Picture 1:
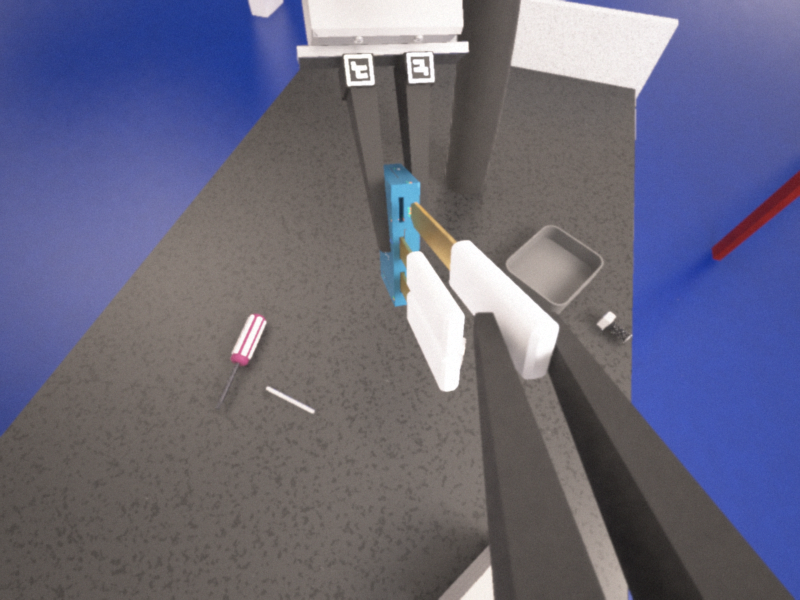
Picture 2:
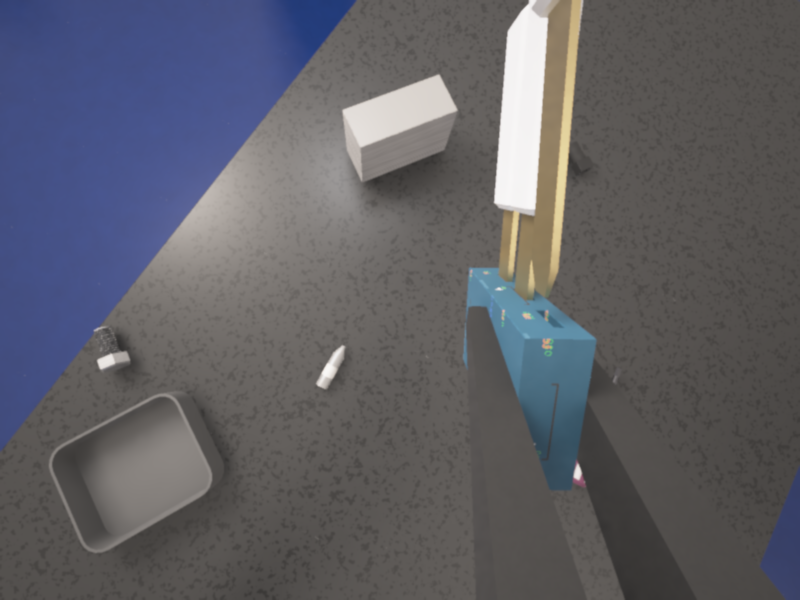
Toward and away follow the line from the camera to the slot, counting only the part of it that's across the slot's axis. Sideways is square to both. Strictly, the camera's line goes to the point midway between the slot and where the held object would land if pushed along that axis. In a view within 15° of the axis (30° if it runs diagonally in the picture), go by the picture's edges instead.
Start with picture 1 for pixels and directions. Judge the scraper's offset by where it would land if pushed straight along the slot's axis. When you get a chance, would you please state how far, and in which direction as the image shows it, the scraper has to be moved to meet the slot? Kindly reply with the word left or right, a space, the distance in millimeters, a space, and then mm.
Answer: left 3.9 mm
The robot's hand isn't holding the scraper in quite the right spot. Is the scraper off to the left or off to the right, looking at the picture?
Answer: It's off to the right.
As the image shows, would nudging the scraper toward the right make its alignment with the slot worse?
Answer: Yes
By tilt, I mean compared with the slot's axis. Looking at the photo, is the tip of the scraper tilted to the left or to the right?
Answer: To the left.
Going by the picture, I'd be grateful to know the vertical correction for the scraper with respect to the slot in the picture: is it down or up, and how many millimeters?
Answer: Down, 2.5 mm
